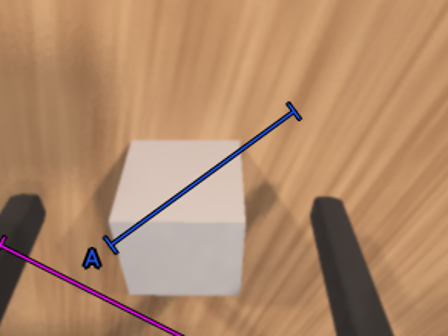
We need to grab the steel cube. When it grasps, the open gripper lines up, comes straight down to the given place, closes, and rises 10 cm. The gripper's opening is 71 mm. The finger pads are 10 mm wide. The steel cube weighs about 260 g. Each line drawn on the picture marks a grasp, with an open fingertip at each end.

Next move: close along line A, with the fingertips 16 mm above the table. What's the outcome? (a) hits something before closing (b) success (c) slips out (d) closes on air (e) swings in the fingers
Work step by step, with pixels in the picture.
Open fingertips: [110, 245] and [294, 111]
Way in: clear.
The fingers overlap it by 16 mm from their tips.
They meet a corner or a slope.
That's too steep for friction to hold.
Answer: c
